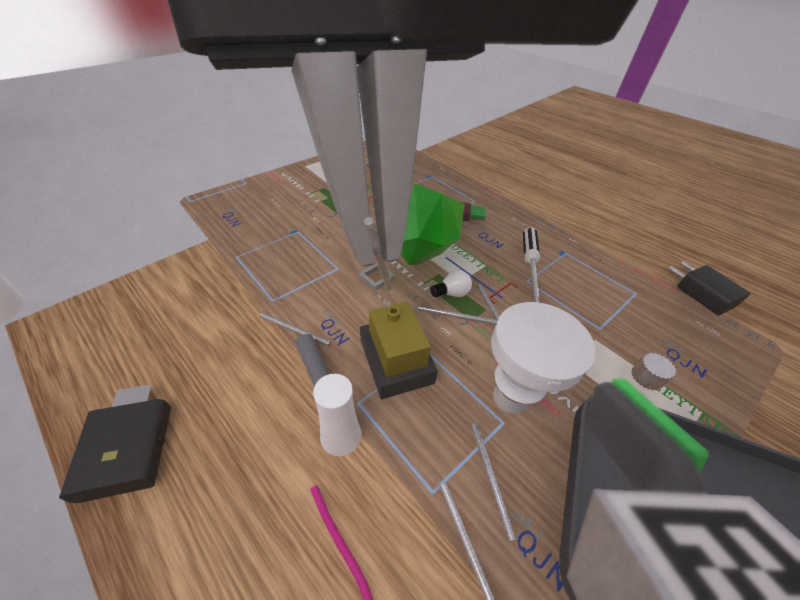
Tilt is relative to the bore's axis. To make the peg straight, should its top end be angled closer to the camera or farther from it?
It should be angled farther from the camera.
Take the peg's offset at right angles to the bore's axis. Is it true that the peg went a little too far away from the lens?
No
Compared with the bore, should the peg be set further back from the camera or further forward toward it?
Further back
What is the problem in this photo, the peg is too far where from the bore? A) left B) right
A
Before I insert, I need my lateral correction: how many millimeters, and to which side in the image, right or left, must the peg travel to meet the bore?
3.9 mm, right
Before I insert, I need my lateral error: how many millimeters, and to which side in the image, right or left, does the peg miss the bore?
3.9 mm, left
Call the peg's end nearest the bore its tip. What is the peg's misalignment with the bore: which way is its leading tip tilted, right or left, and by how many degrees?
Right, 9 degrees
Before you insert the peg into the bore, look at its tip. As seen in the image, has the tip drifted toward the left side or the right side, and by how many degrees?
The right side, 9 degrees
